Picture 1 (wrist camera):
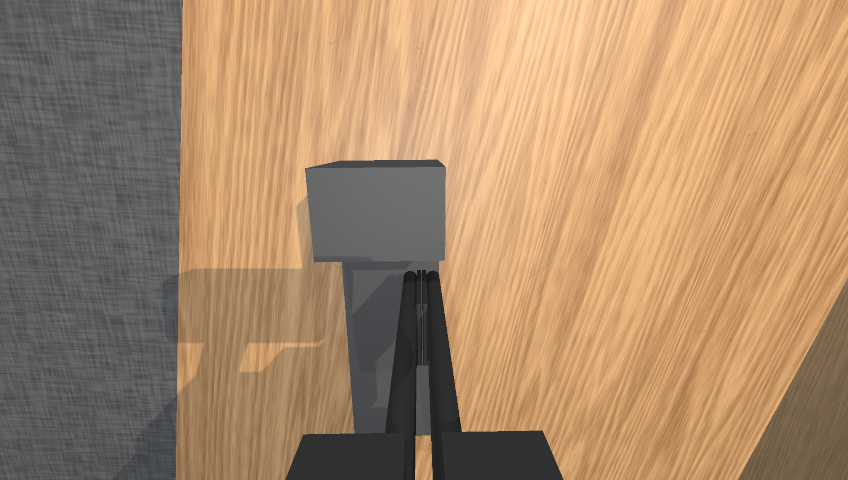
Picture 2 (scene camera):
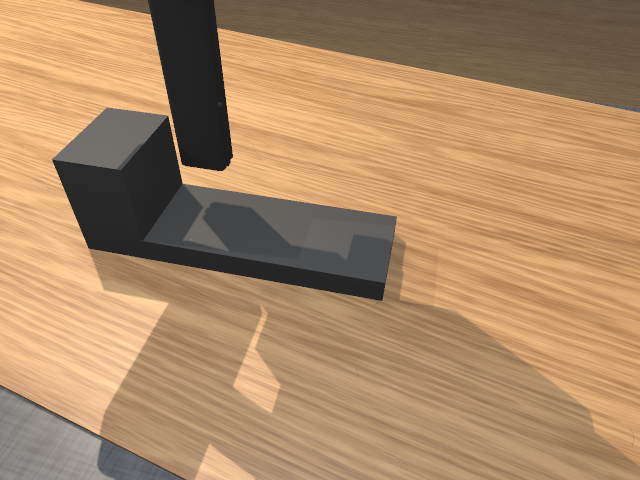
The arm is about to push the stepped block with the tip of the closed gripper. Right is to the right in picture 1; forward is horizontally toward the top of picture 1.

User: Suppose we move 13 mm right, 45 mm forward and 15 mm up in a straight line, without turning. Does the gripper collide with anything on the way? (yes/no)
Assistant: yes
